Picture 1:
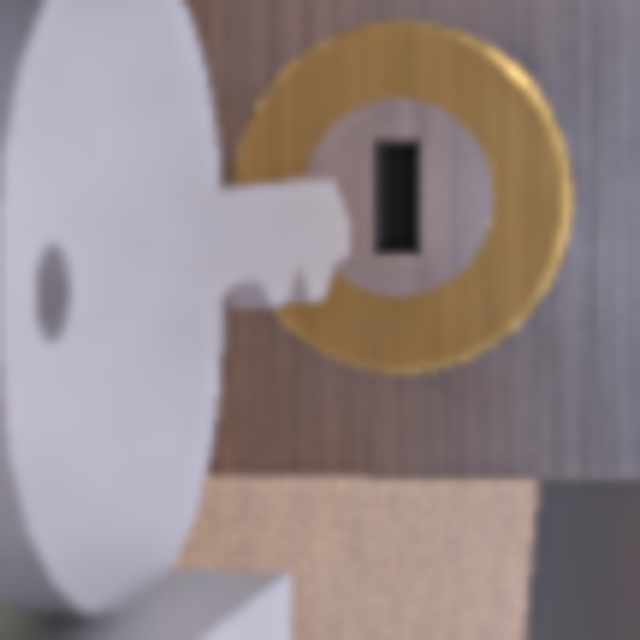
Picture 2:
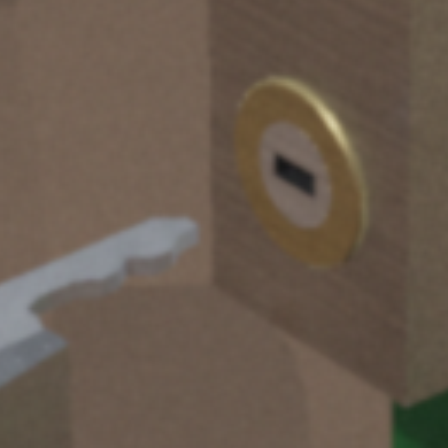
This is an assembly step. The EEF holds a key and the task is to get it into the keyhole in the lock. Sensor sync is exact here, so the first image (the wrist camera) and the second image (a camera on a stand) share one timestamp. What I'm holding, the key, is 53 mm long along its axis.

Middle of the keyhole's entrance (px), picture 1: (397, 197)
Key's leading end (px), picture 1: (329, 236)
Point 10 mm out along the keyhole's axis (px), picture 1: (358, 196)
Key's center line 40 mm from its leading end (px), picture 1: (82, 280)
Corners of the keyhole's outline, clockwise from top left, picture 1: (374, 139), (420, 139), (421, 254), (374, 254)
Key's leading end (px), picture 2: (191, 230)
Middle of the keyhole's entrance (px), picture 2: (294, 175)
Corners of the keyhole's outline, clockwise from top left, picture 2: (274, 151), (315, 175), (315, 199), (274, 175)
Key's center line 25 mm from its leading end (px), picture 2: (13, 308)
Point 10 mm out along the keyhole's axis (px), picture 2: (225, 203)
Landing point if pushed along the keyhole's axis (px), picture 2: (308, 183)
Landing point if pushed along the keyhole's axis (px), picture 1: (397, 234)
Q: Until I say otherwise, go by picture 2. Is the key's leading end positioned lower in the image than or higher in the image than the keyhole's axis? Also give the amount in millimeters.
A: Lower, 1 mm
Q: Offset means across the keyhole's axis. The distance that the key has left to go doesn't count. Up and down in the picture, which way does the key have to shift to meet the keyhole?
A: Up
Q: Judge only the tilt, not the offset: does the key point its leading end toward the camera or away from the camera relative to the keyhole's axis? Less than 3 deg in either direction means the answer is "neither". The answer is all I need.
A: neither
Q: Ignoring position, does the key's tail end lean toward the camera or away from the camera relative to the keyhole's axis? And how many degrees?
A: Toward, 1.6 deg
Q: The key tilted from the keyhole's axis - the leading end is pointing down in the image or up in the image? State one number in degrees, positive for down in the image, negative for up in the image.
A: -1.5
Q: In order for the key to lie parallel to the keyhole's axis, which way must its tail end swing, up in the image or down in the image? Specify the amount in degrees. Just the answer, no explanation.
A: Up, 1.5 deg
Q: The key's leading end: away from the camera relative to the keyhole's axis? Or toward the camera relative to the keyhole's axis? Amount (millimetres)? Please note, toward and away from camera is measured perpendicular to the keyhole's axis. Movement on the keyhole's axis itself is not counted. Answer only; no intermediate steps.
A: Toward, 2 mm
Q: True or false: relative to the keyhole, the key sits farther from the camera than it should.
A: False
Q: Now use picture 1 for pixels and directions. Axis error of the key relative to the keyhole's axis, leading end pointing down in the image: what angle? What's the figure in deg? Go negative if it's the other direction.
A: -2.2
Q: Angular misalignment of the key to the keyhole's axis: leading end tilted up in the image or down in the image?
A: Up
